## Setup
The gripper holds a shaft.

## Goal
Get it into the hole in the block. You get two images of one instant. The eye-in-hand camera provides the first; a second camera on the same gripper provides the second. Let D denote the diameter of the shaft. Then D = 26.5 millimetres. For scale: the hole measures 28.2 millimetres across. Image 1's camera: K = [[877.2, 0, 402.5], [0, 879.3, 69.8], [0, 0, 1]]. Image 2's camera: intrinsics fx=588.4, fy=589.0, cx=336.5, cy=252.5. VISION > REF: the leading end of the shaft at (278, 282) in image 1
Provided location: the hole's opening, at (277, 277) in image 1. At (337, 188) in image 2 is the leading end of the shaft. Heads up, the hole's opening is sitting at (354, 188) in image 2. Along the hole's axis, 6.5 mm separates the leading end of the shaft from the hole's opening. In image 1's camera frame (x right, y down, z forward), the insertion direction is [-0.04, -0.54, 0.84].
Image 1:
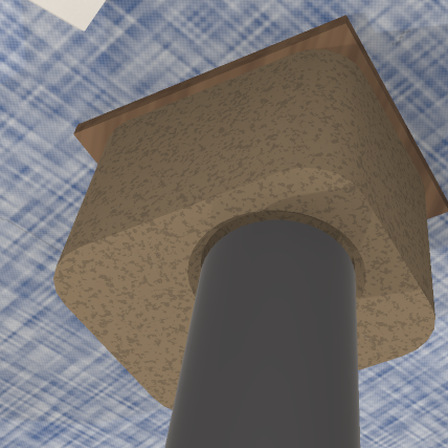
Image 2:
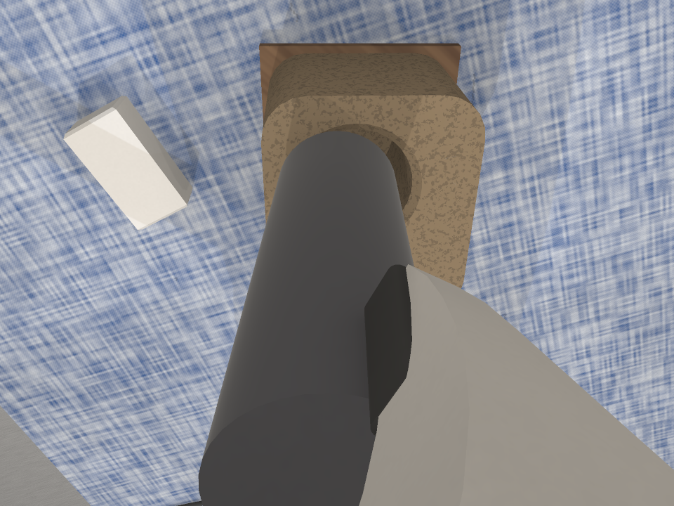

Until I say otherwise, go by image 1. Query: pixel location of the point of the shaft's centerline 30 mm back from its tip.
(266, 425)
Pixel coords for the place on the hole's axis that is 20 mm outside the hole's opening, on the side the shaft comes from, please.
(267, 368)
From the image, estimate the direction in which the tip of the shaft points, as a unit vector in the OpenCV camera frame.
[-0.07, -0.46, 0.88]
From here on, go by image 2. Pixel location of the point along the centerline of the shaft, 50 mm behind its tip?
(333, 315)
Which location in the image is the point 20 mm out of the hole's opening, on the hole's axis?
(362, 230)
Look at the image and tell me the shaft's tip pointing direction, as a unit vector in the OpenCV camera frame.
[0.01, -0.47, 0.88]
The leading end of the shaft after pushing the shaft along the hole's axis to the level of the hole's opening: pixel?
(335, 176)
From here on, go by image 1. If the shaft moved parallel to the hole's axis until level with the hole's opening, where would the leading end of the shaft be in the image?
(281, 255)
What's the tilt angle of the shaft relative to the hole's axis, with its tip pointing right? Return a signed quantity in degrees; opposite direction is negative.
-1
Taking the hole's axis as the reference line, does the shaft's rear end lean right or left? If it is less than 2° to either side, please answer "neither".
neither
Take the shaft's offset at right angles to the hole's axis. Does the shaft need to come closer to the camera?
No.
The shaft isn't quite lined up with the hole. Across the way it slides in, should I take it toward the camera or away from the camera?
away
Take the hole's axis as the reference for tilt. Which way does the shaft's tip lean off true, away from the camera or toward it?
Away
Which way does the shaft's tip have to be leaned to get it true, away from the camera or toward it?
Toward
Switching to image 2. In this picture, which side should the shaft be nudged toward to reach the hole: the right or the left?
It should be nudged toward the right.
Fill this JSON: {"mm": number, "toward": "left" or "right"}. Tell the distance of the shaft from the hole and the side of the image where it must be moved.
{"mm": 4, "toward": "right"}
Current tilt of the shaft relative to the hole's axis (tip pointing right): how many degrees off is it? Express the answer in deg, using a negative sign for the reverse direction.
3
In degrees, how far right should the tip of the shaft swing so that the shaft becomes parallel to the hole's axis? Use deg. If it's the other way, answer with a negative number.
-3
